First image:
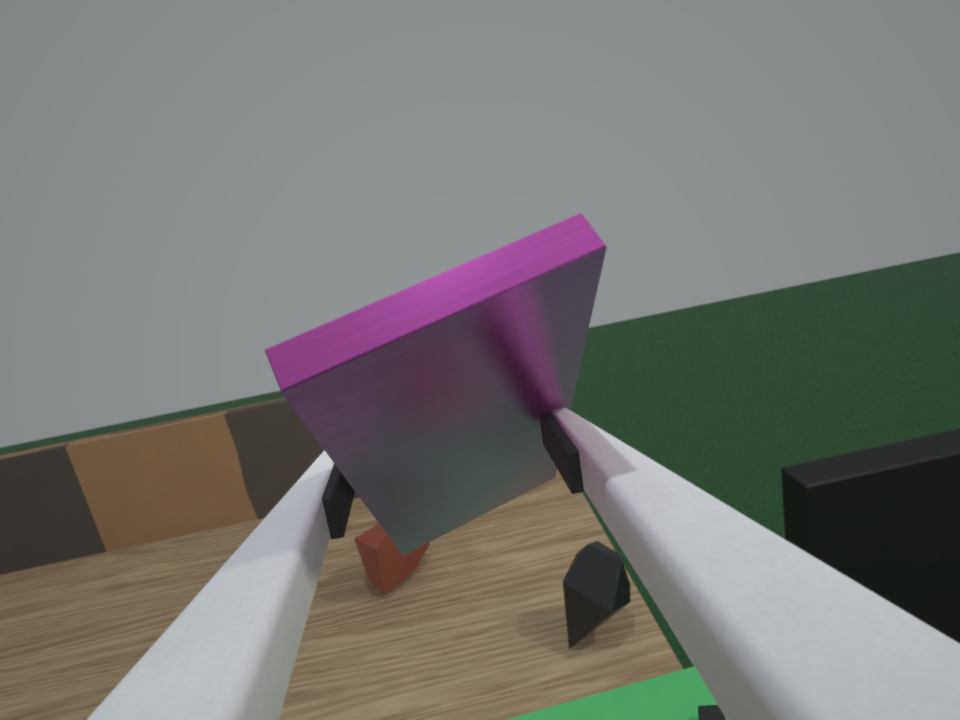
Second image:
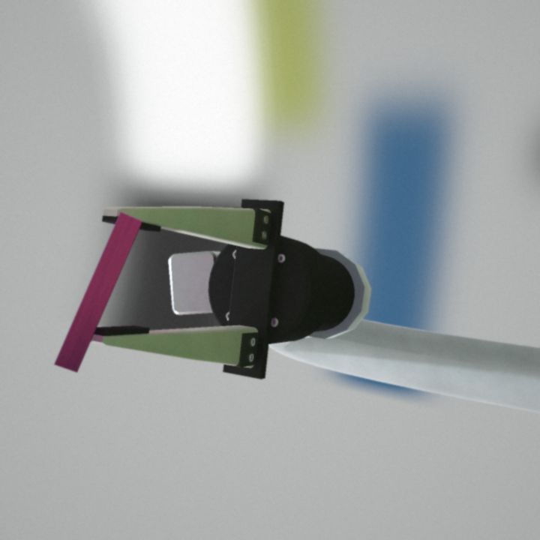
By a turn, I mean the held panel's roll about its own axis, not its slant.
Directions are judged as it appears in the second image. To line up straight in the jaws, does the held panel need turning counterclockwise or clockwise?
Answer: Counterclockwise
